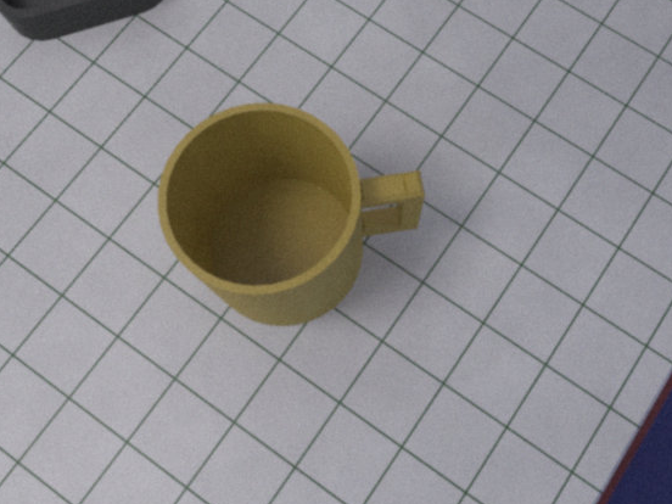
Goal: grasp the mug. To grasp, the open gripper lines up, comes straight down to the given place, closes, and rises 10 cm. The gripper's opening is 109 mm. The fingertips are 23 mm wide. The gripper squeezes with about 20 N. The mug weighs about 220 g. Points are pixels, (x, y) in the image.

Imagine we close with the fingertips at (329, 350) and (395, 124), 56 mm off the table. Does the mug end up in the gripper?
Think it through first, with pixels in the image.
Way in: clear.
The fingers overlap it by 26 mm from their tips.
Width at the pads: 56 mm
Once gripped, the pads press on it head-on.
Weight: about 220 g
Center of mass: (287, 227), 34 mm horizontally from the middle of where it's gripped
The pads can hold that.
Answer: Yes.
